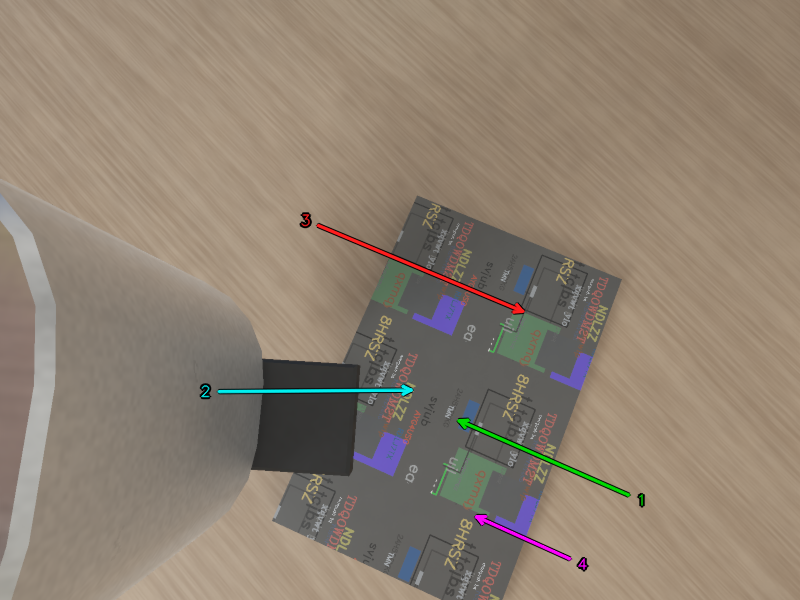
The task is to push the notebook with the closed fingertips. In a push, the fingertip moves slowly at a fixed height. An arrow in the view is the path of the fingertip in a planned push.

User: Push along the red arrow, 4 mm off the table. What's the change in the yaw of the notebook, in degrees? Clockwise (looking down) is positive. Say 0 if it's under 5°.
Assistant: 38
